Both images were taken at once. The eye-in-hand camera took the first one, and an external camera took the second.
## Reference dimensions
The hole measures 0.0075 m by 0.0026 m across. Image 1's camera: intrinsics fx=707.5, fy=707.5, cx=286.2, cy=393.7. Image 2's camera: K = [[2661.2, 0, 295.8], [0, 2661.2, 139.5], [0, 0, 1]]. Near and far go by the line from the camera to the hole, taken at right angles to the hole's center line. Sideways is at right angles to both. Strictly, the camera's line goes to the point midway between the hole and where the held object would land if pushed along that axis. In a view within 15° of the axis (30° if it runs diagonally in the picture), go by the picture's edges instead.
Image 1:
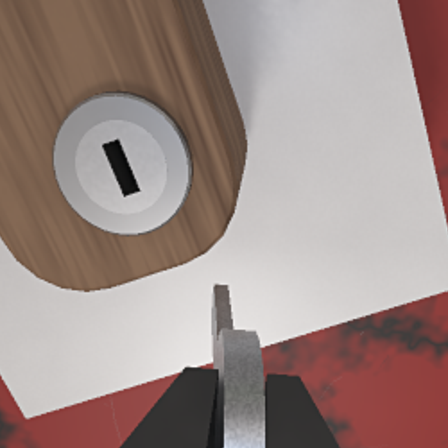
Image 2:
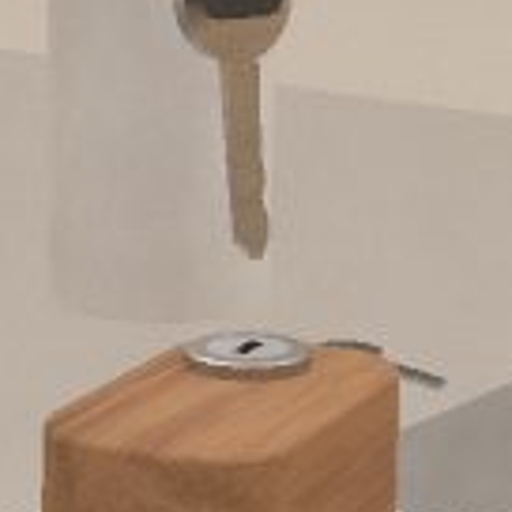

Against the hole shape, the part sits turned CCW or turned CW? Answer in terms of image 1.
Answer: CW
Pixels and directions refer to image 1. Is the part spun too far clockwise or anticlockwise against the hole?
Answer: clockwise
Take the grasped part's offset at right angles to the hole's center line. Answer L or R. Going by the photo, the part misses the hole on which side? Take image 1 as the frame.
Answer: R
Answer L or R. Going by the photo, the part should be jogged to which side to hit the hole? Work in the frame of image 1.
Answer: L
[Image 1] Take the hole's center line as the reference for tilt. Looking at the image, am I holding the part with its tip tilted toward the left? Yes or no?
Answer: Yes
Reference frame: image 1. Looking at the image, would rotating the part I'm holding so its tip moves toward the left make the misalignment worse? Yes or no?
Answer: Yes
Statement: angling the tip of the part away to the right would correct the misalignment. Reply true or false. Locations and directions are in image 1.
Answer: true
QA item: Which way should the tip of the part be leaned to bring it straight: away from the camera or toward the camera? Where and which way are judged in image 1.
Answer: The tip should be leaned 5° toward the camera.
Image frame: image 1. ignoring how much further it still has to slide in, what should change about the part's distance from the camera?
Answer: make it closer
